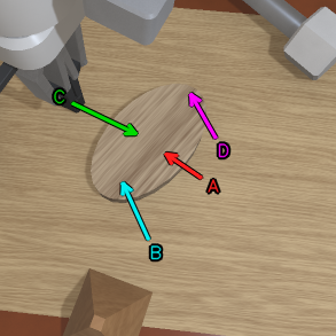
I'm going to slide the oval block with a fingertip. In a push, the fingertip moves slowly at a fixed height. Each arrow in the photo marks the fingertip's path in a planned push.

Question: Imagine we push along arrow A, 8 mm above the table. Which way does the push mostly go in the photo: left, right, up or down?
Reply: left

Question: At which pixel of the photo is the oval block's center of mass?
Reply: (150, 141)

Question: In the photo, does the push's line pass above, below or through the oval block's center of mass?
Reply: Through it

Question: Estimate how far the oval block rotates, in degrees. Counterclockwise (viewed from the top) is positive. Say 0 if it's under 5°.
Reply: 0
